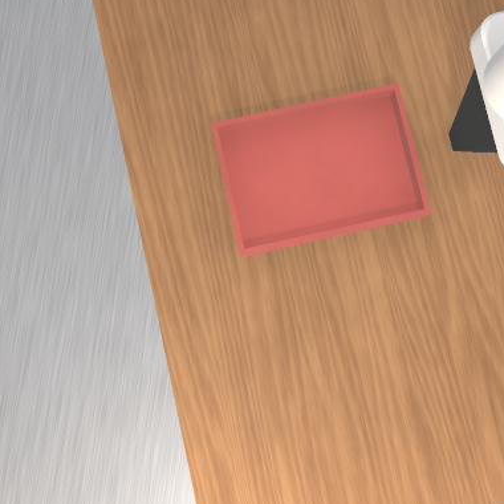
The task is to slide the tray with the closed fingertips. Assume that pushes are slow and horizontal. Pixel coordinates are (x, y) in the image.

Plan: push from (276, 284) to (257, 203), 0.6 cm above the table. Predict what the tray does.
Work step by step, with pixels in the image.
In the image, it goes mostly up.
The center of mass is at (318, 171).
The push's line passes left of the center of mass.
Pushing up, left of the center of mass, turns it clockwise.
Answer: It slides, and turns clockwise by about 25° (seen from above).
